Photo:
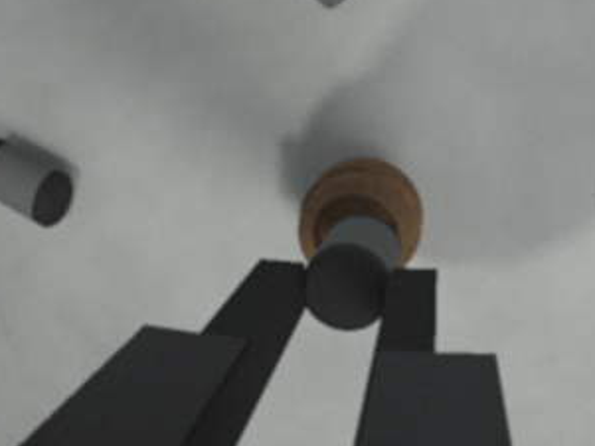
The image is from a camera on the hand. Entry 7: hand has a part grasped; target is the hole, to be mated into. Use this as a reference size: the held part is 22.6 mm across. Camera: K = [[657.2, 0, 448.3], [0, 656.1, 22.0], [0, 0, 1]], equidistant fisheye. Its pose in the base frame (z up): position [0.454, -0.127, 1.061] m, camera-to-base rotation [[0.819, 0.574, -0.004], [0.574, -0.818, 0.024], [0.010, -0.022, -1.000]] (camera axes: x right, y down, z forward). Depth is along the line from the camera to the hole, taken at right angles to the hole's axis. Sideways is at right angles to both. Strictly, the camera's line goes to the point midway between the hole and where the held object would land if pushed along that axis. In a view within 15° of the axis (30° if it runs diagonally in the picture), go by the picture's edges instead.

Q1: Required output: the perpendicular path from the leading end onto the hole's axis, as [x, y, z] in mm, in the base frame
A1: [-4.3, -0.5, 0.0]
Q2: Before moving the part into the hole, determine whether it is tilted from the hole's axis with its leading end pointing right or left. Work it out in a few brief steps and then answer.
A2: Leading end at [365, 247]
30 mm back along its center line: [347, 284]
If it were straight, that would be at [352, 283]
The difference has a component of 4.4 px left
At about 3.93 px/mm, that's 4.4 / 3.93 = 1.1 mm
Its rear end leans asin(1.1 / 30) = 2° that way, so its leading end points right
Answer: Right
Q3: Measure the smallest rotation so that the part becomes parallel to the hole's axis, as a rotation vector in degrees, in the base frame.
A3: [-2, 2, 0]
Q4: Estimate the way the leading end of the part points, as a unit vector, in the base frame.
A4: [0.03, 0.03, -1.00]
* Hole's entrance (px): [355, 235]
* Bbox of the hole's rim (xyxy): [312, 194, 398, 275]
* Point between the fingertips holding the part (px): [348, 287]
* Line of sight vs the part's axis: 21 deg
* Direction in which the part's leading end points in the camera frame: [0.03, 0.01, 1.00]
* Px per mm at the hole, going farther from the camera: 3.0
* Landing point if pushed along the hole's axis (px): [367, 242]
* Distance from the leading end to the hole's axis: 4.3 mm
